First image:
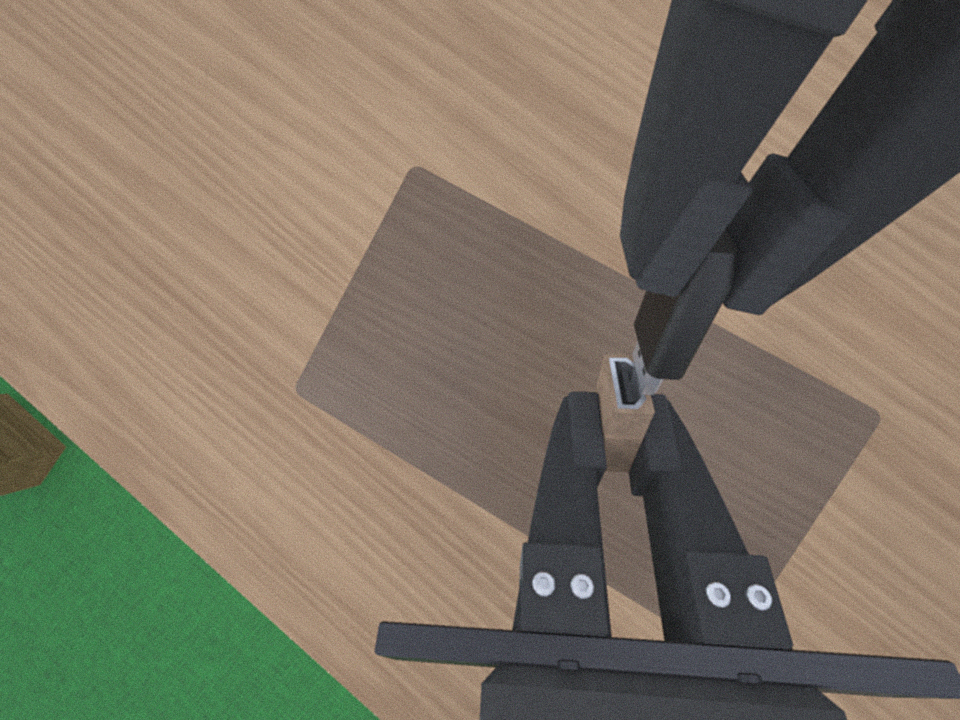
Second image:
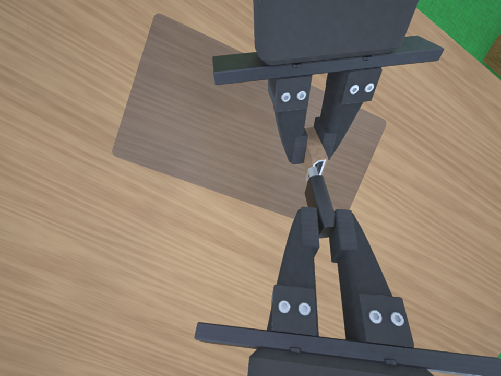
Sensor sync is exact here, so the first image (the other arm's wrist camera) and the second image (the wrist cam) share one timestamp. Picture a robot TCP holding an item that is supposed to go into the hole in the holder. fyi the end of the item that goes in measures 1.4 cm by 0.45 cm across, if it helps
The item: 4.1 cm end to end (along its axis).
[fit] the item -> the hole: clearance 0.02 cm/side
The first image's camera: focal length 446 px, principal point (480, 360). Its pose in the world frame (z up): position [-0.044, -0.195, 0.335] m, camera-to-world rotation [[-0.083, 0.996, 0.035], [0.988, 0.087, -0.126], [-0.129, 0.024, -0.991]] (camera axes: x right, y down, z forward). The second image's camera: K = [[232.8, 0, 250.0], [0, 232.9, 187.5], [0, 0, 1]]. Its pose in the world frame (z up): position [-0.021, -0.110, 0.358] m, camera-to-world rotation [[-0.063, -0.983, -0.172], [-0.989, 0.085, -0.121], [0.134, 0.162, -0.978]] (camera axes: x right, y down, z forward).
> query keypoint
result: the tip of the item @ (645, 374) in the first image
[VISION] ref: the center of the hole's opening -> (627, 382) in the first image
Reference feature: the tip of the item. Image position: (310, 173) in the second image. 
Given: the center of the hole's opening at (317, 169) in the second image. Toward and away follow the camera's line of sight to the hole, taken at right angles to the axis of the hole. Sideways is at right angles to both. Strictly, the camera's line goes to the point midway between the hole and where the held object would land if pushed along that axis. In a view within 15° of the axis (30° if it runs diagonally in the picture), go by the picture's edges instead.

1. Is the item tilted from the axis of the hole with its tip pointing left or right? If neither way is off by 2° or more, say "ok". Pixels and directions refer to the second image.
Right
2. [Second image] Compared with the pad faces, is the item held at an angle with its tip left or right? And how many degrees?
10° left
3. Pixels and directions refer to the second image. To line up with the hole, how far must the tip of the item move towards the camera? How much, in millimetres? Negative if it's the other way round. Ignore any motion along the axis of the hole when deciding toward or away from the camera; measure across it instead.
0.1
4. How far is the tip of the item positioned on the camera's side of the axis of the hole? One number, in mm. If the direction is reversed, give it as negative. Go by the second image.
-0.1
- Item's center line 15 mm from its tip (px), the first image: (664, 331)
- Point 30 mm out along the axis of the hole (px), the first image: (658, 289)
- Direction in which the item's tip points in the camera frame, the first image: [-0.03, 0.70, 0.71]
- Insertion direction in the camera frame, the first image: [0.03, 0.67, 0.74]
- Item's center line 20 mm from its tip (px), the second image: (317, 200)
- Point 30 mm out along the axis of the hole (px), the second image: (333, 209)
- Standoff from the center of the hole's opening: 0.8 mm
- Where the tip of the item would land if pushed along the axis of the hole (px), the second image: (309, 172)
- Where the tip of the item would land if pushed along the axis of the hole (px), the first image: (644, 376)
